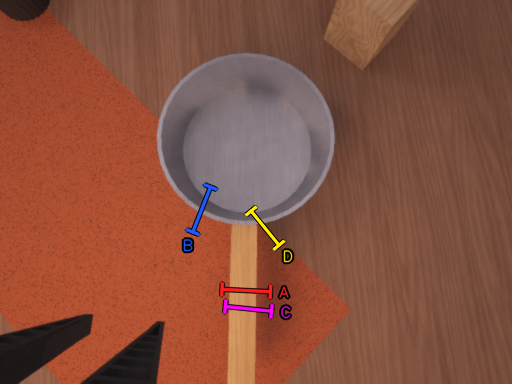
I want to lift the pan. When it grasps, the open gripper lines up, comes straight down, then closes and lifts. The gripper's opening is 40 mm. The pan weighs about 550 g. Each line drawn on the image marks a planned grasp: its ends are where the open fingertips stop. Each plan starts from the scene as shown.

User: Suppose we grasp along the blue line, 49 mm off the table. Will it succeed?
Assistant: No

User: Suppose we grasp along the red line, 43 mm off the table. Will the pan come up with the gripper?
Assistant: No
